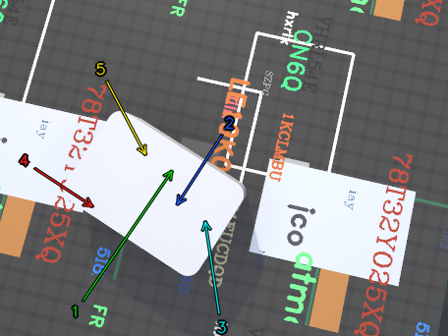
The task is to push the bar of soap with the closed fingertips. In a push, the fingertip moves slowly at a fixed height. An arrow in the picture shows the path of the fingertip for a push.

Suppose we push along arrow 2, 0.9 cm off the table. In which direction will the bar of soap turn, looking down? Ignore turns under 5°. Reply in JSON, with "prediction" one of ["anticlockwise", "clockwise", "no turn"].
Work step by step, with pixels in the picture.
The push goes from (222, 135) to (177, 204).
In the picture, it goes mostly down.
The center of mass is at (159, 190).
The push's line passes right of the center of mass.
Pushing down, right of the center of mass, turns it clockwise.
Answer: {"prediction": "clockwise"}
